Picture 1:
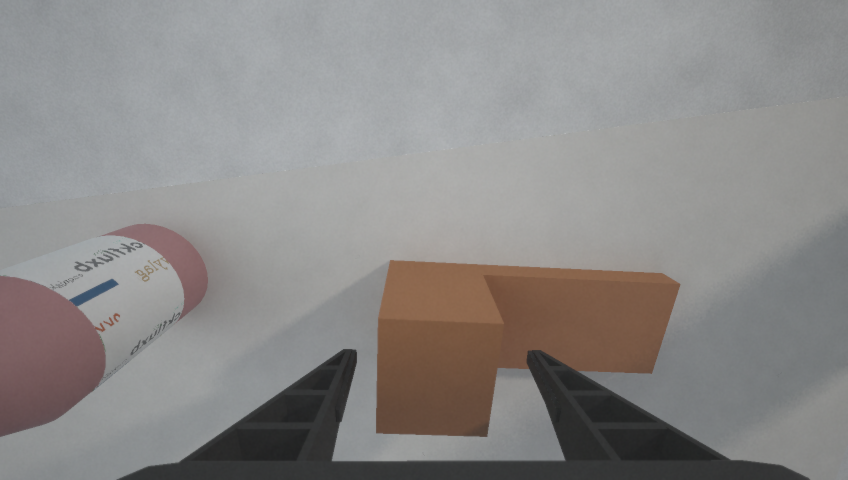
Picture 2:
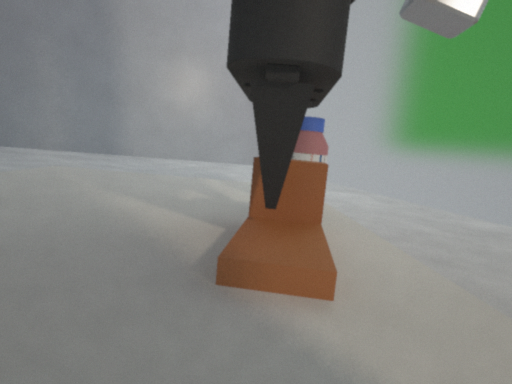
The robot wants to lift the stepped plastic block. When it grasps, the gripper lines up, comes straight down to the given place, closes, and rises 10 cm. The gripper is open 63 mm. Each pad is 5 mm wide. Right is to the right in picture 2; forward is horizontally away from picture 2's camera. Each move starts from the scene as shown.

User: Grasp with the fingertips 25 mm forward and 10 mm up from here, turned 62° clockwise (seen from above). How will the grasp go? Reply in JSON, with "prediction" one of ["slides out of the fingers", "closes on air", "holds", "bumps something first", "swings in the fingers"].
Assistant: {"prediction": "slides out of the fingers"}

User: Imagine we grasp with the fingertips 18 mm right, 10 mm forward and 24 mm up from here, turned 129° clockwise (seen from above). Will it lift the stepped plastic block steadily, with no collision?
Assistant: No

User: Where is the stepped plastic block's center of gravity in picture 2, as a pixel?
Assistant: [285, 210]

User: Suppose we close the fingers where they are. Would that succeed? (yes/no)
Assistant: yes

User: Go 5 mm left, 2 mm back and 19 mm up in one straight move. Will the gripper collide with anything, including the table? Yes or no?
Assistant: No

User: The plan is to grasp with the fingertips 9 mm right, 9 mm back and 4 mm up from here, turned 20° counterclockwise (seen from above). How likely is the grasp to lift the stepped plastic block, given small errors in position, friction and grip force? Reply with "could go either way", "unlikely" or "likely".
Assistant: could go either way

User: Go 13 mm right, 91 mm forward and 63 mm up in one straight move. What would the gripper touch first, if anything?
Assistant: The stepped plastic block

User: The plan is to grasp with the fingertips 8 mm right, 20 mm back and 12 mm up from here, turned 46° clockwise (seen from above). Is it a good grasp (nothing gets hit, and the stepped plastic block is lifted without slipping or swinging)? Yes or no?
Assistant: No

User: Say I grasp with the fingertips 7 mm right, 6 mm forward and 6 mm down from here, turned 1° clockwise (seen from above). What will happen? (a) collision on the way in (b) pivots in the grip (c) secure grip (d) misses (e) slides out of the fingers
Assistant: c

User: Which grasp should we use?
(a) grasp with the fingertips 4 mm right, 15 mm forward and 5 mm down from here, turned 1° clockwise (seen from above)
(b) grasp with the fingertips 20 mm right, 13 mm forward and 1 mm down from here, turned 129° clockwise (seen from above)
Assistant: (a)

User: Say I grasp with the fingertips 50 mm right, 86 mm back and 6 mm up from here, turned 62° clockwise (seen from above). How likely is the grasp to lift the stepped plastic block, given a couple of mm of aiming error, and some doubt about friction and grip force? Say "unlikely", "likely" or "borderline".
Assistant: unlikely

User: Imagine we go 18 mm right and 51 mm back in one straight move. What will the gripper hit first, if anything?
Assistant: The stepped plastic block

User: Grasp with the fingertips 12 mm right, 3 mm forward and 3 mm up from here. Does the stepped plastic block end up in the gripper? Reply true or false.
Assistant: true

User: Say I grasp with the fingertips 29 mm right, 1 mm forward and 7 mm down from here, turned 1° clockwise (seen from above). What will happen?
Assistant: It's held firmly, and lifts cleanly.

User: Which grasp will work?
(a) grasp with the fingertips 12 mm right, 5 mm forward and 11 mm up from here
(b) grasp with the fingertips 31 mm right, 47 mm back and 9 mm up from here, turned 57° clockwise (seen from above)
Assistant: (a)
